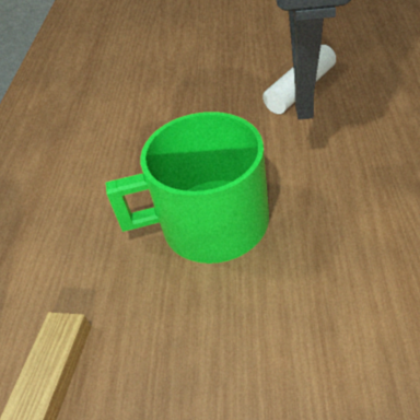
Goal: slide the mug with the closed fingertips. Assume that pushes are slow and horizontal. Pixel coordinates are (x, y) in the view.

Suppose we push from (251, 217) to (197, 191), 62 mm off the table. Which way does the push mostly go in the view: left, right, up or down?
left

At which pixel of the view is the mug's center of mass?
(203, 195)

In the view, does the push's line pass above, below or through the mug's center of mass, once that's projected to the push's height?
Below it

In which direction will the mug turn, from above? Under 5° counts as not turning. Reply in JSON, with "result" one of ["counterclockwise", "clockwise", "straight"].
{"result": "clockwise"}
